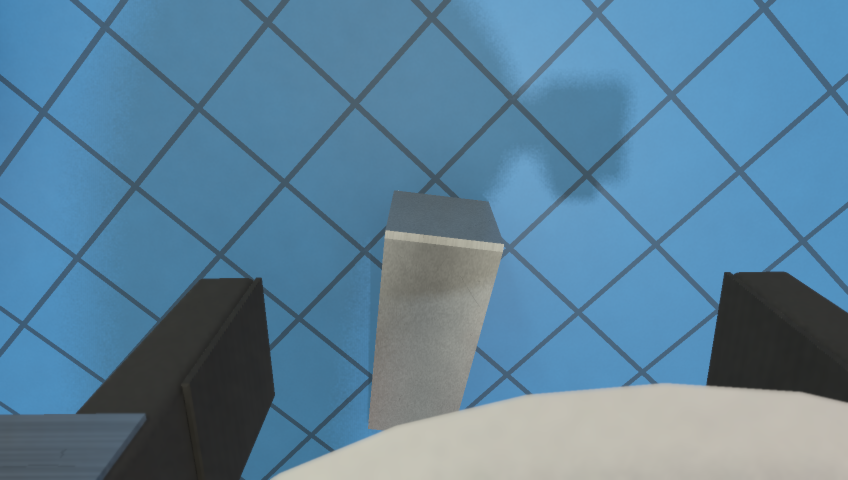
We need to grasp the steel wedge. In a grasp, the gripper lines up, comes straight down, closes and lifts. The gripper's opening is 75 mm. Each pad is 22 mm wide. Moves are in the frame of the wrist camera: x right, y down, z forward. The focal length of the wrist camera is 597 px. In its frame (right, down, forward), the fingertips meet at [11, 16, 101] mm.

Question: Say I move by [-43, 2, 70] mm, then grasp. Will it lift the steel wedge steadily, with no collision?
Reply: No

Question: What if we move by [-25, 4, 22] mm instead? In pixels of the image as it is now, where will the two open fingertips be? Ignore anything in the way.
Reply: [174, 341] and [538, 337]

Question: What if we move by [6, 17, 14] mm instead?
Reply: [320, 412] and [709, 409]

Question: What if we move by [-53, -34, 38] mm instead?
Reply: [86, 166] and [407, 162]
